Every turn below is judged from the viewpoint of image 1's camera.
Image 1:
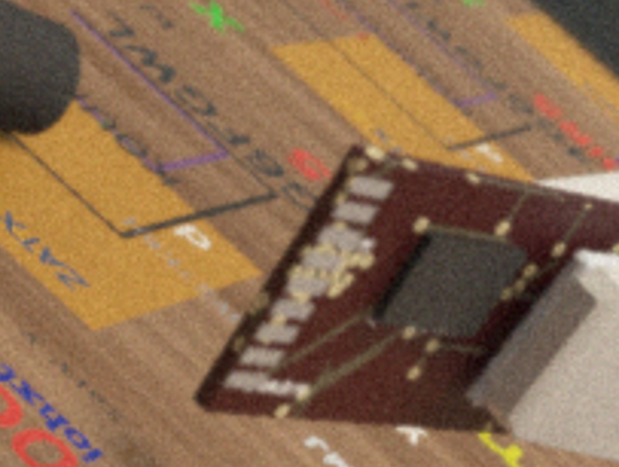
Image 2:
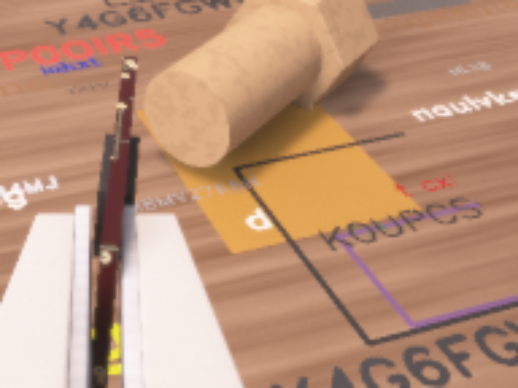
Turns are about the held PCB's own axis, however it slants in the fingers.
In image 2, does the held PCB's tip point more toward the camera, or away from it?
away

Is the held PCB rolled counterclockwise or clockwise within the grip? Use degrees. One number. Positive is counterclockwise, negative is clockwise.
+4

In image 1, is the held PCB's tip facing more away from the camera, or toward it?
toward
